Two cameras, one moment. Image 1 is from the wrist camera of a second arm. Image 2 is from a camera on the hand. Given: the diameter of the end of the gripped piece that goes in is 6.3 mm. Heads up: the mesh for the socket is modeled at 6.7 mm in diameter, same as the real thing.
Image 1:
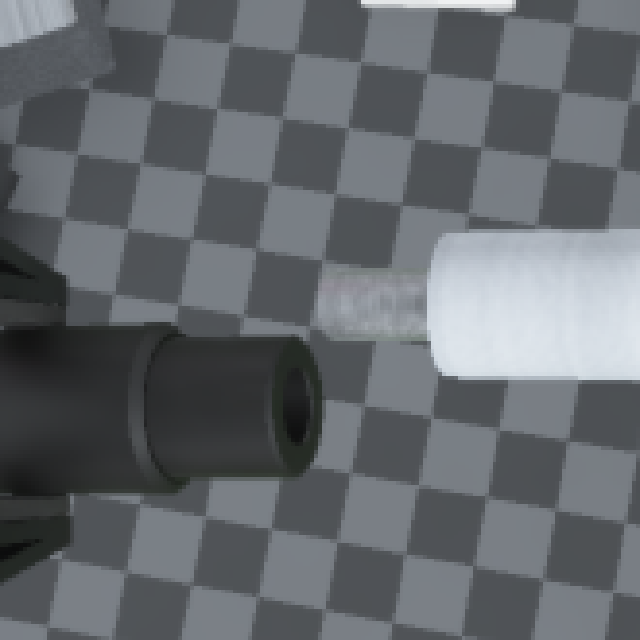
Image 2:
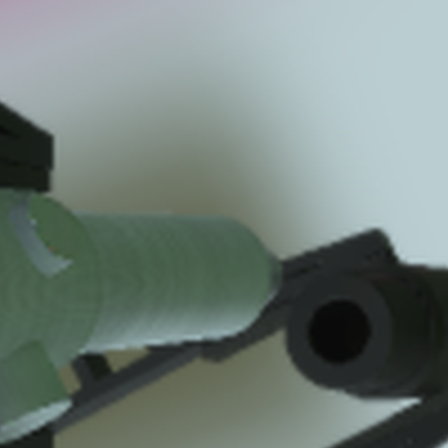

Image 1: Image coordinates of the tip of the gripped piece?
(331, 304)
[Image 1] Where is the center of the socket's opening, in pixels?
(298, 406)
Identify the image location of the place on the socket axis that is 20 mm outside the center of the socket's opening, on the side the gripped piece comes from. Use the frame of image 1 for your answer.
(515, 402)
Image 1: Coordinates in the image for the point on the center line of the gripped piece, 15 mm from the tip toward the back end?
(498, 304)
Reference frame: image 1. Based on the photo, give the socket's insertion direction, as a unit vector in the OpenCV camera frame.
[-0.94, 0.01, 0.33]
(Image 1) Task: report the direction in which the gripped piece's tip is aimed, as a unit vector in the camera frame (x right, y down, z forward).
[-0.94, -0.03, 0.35]
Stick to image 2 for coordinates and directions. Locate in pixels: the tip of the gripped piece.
(255, 274)
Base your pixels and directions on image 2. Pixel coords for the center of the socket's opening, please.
(338, 330)
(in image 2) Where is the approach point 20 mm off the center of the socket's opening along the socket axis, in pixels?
(269, 330)
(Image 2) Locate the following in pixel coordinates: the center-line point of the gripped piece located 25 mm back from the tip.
(154, 279)
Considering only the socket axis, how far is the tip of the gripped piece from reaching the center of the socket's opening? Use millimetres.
4.8 mm
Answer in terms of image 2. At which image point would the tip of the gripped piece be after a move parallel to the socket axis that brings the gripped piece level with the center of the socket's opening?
(272, 275)
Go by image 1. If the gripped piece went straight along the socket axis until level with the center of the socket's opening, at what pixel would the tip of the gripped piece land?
(279, 306)
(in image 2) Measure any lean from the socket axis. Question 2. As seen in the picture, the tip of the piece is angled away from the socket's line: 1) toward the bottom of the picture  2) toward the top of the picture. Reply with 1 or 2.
2
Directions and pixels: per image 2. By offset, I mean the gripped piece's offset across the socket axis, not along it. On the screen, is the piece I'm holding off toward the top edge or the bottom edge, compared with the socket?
top
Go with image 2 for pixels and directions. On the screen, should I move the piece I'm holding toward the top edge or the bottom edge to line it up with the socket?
bottom
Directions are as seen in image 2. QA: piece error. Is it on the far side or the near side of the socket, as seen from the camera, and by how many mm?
Far side, 7.7 mm
